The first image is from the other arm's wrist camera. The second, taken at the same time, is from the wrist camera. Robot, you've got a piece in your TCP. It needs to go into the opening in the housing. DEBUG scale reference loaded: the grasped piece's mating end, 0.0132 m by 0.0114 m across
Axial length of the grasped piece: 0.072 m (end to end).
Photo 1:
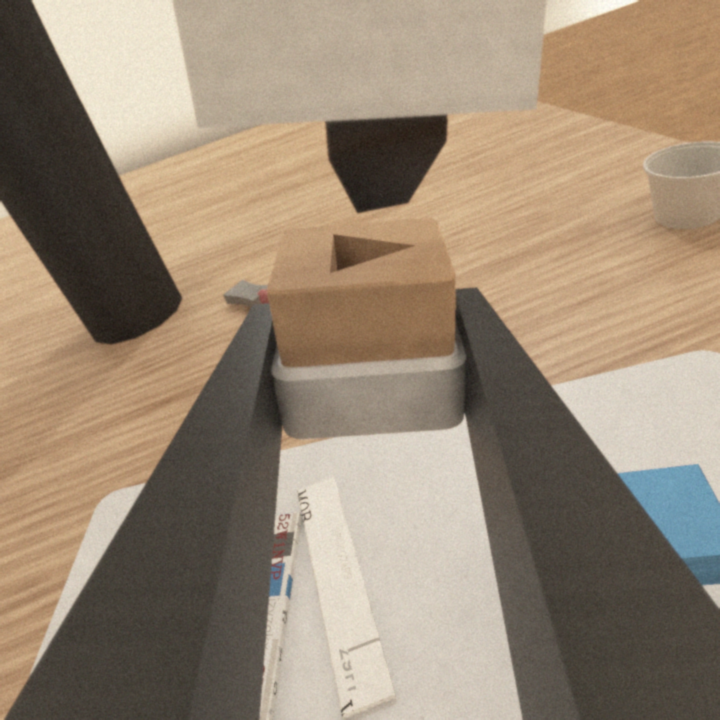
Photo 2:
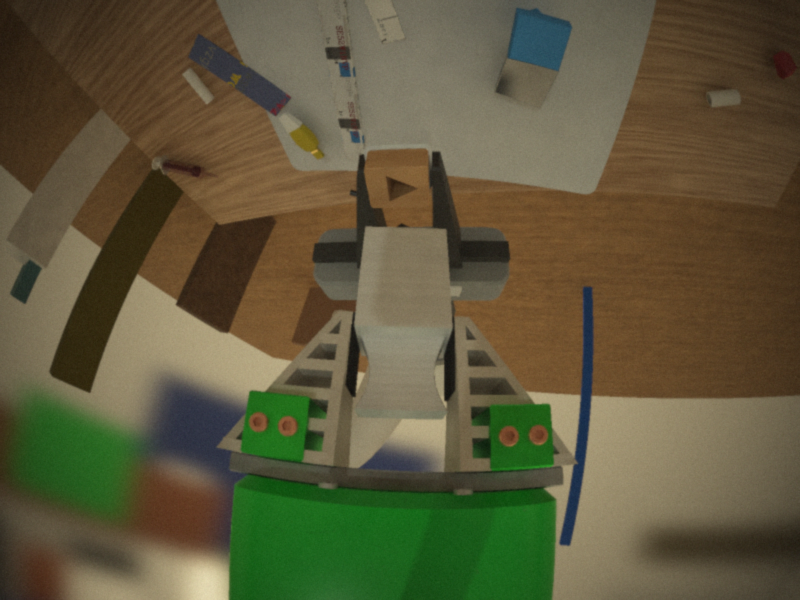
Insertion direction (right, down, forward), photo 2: [0.04, -0.88, 0.47]
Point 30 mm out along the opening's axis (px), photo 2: (393, 250)
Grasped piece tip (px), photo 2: (405, 228)
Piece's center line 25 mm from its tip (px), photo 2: (404, 281)
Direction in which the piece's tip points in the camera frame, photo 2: [0.03, -0.86, 0.51]
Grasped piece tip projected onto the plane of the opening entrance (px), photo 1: (381, 287)
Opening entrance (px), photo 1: (359, 250)
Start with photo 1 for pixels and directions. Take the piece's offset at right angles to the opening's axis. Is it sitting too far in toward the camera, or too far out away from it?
Too far in toward the camera
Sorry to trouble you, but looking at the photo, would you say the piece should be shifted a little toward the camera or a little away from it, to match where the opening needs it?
away
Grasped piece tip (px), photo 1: (375, 204)
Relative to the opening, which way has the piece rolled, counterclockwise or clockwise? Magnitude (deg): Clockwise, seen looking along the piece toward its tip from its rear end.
5 deg clockwise
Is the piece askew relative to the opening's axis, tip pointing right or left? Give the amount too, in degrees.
1 deg left
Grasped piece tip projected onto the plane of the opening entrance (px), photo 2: (406, 210)
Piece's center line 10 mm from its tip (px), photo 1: (371, 105)
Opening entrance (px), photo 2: (397, 188)
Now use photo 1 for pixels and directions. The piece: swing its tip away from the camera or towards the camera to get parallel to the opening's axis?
Away
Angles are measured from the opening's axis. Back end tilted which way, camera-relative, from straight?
Away from the camera.
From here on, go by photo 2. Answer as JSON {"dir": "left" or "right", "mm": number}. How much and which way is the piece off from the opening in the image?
{"dir": "right", "mm": 3.9}
